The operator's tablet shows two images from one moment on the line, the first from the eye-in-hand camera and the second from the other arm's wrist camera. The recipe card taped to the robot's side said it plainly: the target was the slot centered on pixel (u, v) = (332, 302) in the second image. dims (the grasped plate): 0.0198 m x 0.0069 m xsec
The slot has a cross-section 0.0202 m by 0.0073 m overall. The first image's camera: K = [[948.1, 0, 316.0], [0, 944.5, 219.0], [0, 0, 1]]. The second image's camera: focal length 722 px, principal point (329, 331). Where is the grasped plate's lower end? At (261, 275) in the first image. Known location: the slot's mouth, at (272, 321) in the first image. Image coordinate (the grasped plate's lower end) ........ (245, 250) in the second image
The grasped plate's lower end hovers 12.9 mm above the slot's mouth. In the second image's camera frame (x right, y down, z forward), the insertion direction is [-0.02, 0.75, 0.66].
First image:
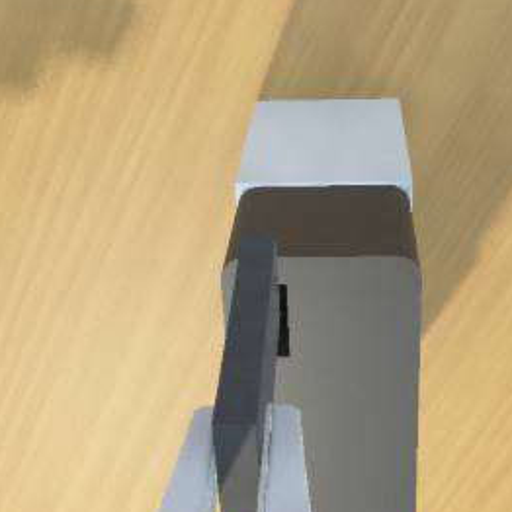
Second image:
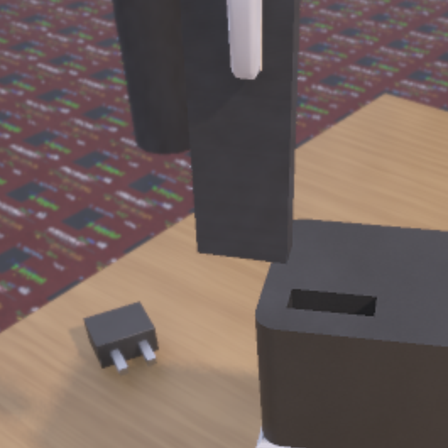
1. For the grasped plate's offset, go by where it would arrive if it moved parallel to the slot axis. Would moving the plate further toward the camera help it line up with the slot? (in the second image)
Yes
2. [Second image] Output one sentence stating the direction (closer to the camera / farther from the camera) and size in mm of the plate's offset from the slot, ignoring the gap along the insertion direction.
The plate is 3 mm farther from the camera.
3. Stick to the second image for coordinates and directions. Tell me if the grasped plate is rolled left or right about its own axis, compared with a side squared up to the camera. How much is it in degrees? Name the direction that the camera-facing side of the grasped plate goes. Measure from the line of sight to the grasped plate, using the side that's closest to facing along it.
left, 13°
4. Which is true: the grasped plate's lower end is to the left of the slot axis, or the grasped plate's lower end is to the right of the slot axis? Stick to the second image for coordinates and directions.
left
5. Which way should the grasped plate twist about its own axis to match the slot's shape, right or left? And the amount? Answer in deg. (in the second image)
0°
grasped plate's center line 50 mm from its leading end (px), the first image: (242, 434)
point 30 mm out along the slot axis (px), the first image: (263, 399)
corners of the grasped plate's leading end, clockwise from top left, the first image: (242, 234), (275, 234), (280, 313), (248, 314)
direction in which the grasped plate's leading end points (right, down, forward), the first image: [0.01, -0.48, 0.88]
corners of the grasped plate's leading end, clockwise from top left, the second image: (205, 236), (292, 247), (286, 264), (197, 253)
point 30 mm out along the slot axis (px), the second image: (335, 187)
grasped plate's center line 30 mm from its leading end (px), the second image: (243, 122)
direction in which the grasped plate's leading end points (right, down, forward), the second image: [-0.06, 0.76, 0.65]
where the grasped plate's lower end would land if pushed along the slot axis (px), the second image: (248, 295)
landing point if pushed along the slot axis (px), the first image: (266, 247)
